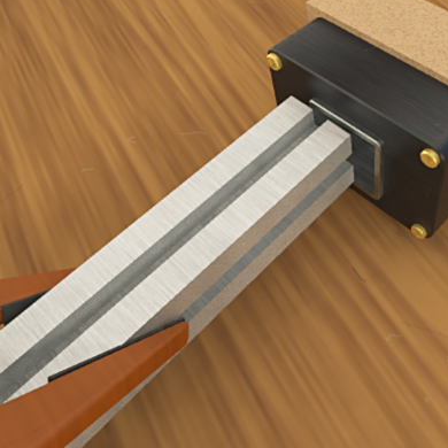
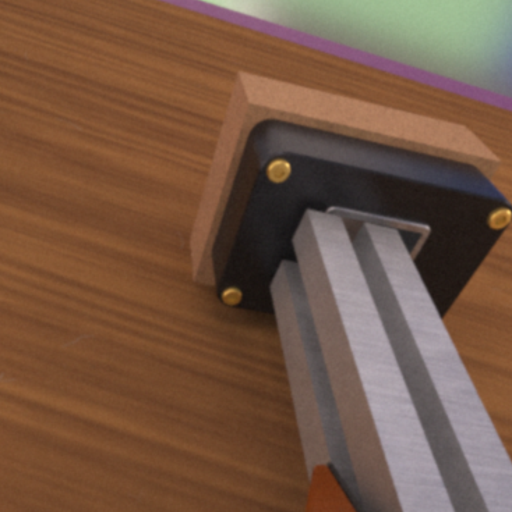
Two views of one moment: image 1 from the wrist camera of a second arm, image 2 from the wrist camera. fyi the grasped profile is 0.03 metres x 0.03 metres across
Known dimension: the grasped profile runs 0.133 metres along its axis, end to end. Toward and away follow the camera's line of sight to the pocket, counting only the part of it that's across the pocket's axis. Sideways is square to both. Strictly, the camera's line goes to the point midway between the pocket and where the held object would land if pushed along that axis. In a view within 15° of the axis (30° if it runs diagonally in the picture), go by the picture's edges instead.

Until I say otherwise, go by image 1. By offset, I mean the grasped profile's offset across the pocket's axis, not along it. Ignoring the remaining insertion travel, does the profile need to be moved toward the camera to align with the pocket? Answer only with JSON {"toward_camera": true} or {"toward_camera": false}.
{"toward_camera": true}
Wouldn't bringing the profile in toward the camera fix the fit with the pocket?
Yes
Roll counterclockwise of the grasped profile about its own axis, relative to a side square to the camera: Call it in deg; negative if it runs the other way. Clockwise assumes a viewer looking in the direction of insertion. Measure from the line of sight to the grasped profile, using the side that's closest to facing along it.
31
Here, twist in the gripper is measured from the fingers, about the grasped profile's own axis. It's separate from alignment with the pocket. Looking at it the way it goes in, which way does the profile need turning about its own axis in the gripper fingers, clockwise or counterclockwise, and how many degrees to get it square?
14° counterclockwise
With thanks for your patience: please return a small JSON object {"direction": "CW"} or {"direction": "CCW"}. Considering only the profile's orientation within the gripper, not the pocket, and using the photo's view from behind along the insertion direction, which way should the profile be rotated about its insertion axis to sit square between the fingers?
{"direction": "CCW"}
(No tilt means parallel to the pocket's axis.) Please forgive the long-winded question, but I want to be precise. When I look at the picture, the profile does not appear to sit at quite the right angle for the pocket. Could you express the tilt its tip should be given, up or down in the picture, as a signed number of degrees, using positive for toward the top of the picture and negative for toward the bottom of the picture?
-2°
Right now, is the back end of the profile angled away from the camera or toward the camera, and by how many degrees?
Away from the camera, 3 degrees
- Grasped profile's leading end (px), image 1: x=323, y=139
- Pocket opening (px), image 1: x=344, y=152
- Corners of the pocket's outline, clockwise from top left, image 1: x=312, y=106, x=374, y=146, x=374, y=195, x=318, y=157
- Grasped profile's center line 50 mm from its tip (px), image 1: x=227, y=226
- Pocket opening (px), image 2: x=356, y=265
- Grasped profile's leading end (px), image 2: x=330, y=259
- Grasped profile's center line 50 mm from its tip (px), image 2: x=367, y=370
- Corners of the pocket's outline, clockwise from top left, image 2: x=333, y=214, x=422, y=233, x=377, y=309, x=295, y=294
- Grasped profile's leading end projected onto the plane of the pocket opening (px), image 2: x=329, y=257
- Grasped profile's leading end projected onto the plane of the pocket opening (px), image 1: x=325, y=138
